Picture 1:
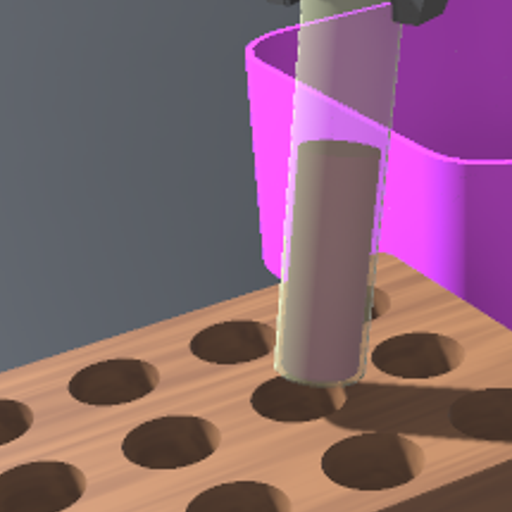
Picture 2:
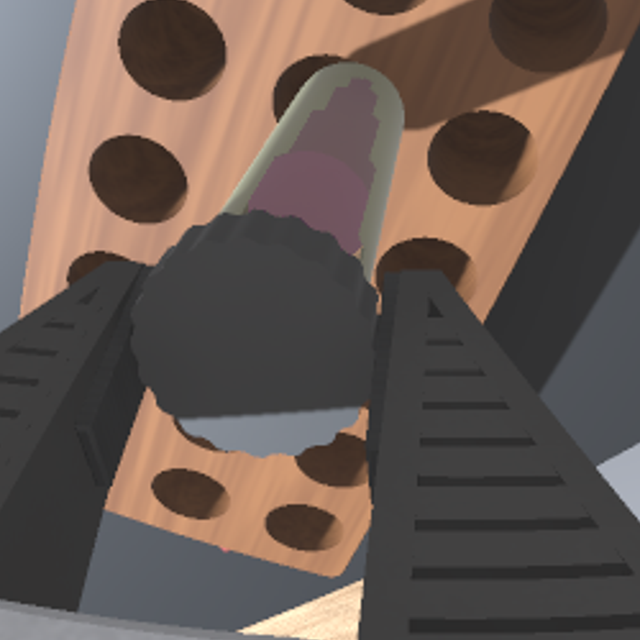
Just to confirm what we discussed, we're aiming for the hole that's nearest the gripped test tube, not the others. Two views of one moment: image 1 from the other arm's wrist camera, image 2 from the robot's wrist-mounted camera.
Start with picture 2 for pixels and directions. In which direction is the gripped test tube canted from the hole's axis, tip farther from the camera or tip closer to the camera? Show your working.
If it were straight, the gripped test tube would be seen about 29° from end-on
It's seen about 17° from end-on
Its tail end leans 29 - 17 = 12° closer to the camera, so its tip points farther from the camera
Answer: farther
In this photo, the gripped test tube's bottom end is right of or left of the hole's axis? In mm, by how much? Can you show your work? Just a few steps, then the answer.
Tip at [349, 114], hole at [328, 106]
Gap along the axis ≈ 7.3 mm
Pushed straight in, it lands at [353, 97]
Its miss has a component of 22.9 px right
Scale that way ≈ 4.85 px/mm
Offset = 22.9 / 4.85 = 4.7 mm
Answer: 4.7 mm right
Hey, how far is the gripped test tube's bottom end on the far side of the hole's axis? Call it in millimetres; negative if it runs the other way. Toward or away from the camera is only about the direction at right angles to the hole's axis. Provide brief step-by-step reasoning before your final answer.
Picture 2: tip at [349, 114], hole at [328, 106]
Picture 1: tip at [319, 373], hole at [298, 396]
Let g be the gap along the axis, d the offset away from picture 2's camera, and s the offset to the right in picture 2
s ≈ 4.7 mm
In picture 2 it looks 0.5 mm out along the axis: 0.49 g + 0.87 d - 0.02 s = 0.5
In picture 1 it looks 5.2 mm out along the axis: 0.86 g - 0.28 d - 0.43 s = 5.2
Solving: g = 7.3 mm, d = -3.4 mm
Answer: -3.4
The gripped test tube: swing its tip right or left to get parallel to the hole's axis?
left
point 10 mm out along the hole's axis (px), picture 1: [295, 361]
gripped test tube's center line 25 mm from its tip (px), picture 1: [328, 271]
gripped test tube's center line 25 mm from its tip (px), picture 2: [333, 153]
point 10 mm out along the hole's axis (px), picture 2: [321, 129]
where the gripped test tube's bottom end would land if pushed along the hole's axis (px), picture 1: [321, 399]
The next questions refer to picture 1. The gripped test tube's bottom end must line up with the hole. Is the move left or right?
left
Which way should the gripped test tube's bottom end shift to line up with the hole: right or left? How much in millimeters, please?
5.4 mm left
